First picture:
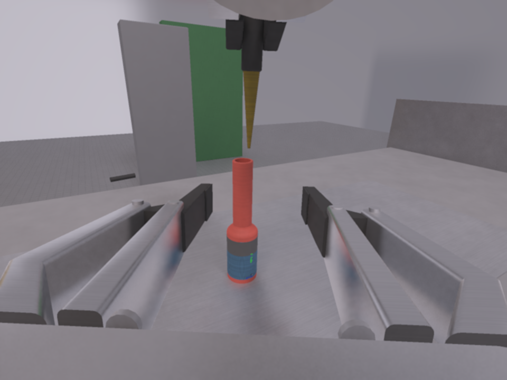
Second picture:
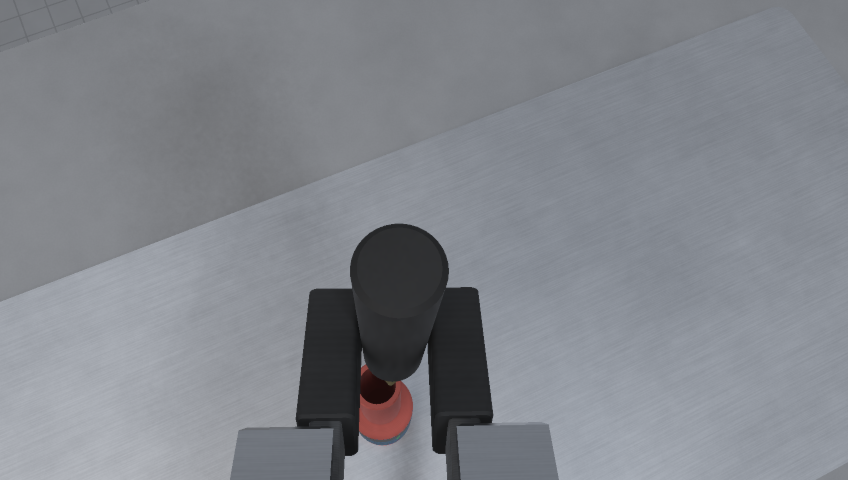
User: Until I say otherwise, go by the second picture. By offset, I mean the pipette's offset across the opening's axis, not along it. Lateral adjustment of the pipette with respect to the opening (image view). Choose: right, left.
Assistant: Left
